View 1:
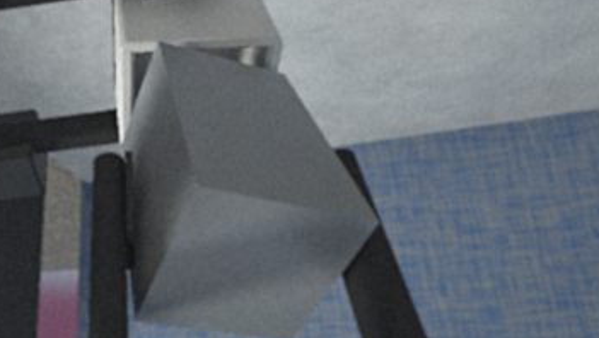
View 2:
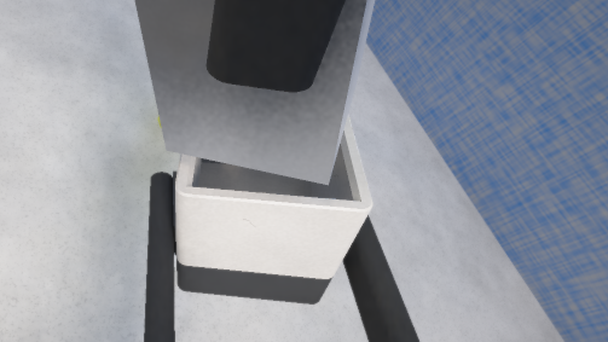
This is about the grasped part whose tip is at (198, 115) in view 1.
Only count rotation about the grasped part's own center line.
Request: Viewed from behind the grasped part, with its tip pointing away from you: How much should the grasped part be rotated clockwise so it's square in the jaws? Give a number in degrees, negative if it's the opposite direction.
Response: -17

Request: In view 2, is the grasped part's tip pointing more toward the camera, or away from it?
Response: away

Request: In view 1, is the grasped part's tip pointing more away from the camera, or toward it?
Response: away

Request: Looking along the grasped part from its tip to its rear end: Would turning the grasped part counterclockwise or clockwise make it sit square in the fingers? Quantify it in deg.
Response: clockwise, 17°

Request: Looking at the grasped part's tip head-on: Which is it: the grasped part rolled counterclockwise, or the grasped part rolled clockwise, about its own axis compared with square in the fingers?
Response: counterclockwise

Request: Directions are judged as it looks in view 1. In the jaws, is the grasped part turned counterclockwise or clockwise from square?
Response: clockwise
